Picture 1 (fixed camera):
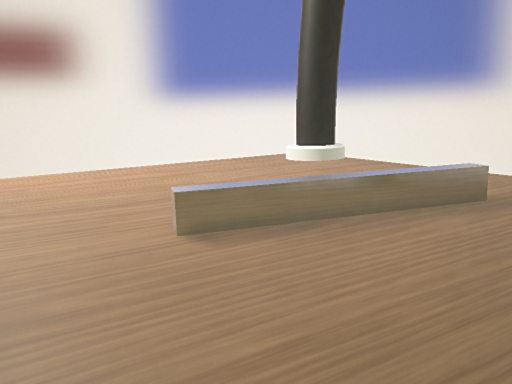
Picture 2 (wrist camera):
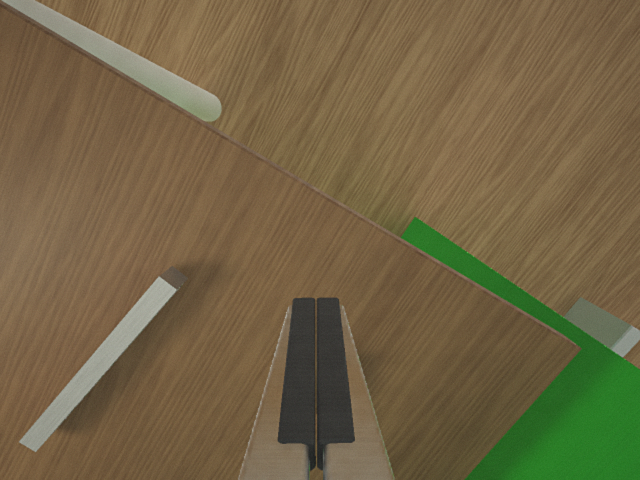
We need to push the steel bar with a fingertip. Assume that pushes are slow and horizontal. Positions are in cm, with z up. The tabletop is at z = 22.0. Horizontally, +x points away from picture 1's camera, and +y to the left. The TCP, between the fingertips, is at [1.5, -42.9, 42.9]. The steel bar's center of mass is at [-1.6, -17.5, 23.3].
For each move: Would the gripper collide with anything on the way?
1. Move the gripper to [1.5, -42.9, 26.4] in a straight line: No.
